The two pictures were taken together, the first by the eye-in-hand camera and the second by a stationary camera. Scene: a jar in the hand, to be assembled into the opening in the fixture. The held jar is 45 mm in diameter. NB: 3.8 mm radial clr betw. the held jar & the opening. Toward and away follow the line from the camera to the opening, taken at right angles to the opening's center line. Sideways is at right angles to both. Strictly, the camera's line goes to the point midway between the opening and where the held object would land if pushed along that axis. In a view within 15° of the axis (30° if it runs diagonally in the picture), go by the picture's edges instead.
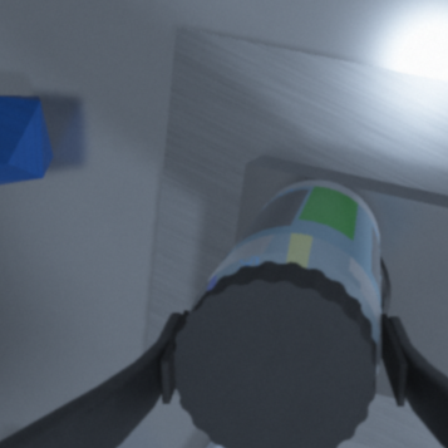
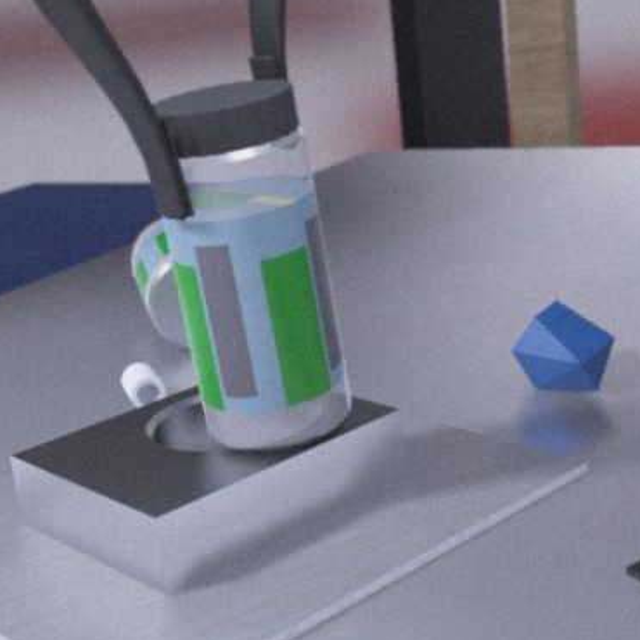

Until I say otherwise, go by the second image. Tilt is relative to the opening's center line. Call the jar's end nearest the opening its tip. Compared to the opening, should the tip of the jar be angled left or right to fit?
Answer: Left.
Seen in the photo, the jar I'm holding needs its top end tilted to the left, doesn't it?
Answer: No
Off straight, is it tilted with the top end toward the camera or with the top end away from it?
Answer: Top toward
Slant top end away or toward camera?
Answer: away
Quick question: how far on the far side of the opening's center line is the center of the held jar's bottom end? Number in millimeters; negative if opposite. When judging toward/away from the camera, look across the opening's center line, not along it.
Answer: -14.3
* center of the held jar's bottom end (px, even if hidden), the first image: (317, 240)
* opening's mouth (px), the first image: (315, 291)
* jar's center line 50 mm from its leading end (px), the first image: (301, 289)
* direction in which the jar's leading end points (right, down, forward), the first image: [0.09, -0.34, 0.94]
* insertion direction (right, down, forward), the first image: [0.18, -0.32, 0.93]
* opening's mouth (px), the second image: (234, 416)
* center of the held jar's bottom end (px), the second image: (280, 419)
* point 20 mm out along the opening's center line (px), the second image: (226, 357)
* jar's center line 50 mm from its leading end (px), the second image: (251, 267)
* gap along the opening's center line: 2.3 mm
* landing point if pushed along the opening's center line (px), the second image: (281, 426)
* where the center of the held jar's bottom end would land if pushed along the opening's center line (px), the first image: (318, 239)
